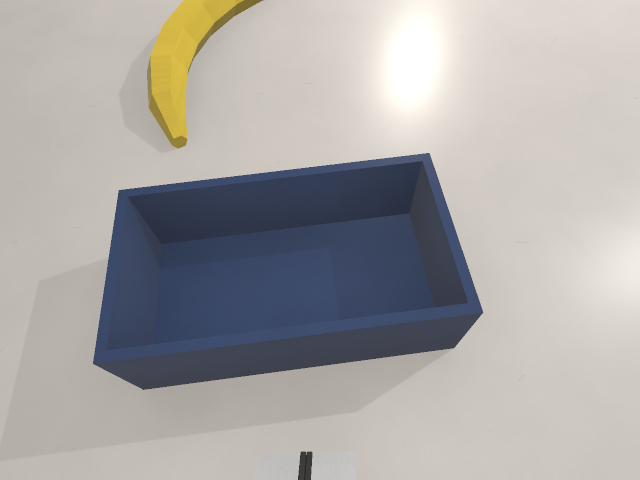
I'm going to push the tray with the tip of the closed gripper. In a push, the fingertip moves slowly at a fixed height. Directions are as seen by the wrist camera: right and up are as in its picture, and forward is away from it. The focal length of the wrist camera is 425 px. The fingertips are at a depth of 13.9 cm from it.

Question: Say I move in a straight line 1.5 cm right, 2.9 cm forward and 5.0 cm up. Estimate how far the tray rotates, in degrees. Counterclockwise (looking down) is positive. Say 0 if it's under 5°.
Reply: 12

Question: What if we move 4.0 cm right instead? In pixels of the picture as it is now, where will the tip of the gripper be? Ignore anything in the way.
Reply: [429, 470]
